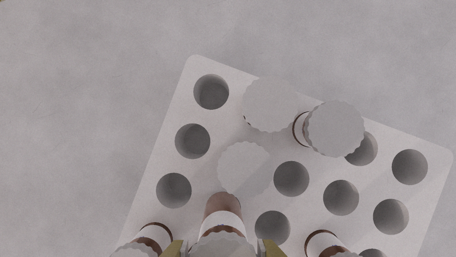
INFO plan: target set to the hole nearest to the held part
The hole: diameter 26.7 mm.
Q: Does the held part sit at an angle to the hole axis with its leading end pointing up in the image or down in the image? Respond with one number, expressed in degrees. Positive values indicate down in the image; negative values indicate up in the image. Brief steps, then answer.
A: Leading end at (222, 209)
50 mm back along its center line: (222, 229)
If it were straight, that would be at (220, 228)
The difference has a component of 1.1 px down in the image
At about 1.72 px/mm, that's 1.1 / 1.72 = 0.6 mm
Its back end leans asin(0.6 / 50) = 1° that way, so its leading end points up in the image
Answer: -1
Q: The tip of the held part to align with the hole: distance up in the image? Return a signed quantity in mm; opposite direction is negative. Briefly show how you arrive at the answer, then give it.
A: Leading end at (222, 209), hole at (223, 209)
Gap along the axis ≈ 3.9 mm
Pushed straight in, it lands at (222, 207)
Its miss has a component of 1.7 px up in the image
Scale that way ≈ 1.35 px/mm
Offset = 1.7 / 1.35 = 1.3 mm
Answer: -1.3
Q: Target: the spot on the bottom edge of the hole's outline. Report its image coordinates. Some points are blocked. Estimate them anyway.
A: (223, 227)
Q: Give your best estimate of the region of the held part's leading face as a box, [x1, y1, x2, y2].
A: [207, 193, 238, 224]
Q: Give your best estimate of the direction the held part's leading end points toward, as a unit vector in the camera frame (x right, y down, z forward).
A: [-0.02, -0.01, 1.00]
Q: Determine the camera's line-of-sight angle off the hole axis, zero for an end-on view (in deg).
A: 13
